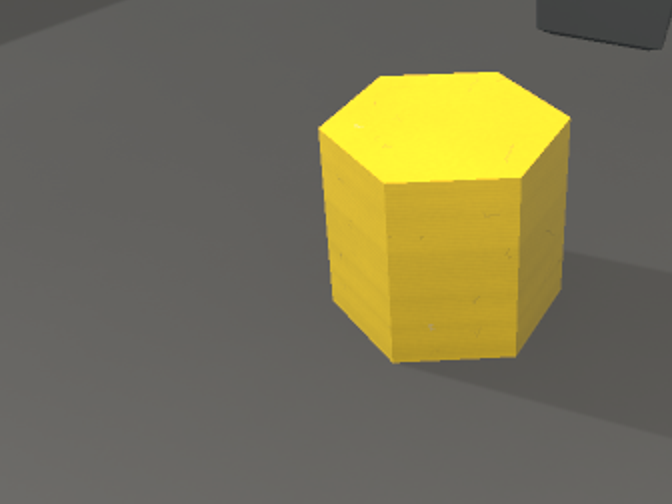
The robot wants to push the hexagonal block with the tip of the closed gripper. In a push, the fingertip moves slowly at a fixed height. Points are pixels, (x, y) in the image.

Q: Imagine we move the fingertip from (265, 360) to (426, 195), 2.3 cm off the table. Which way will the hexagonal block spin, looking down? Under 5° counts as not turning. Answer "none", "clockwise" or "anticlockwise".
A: none
